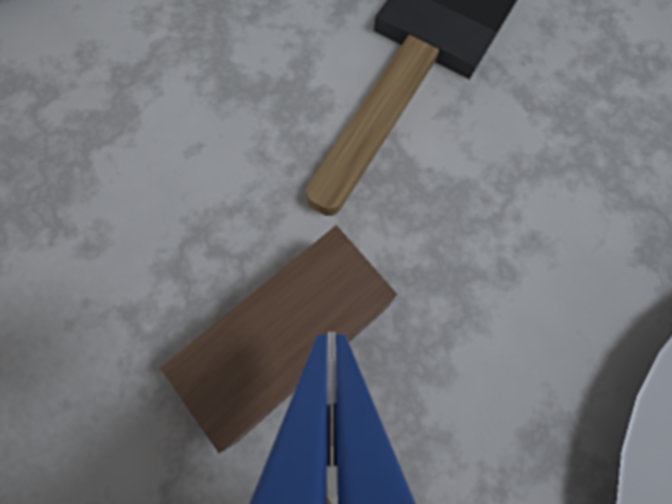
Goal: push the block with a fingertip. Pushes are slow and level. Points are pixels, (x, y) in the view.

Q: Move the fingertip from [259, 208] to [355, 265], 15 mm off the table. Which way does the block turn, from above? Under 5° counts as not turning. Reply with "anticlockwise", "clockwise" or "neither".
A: clockwise
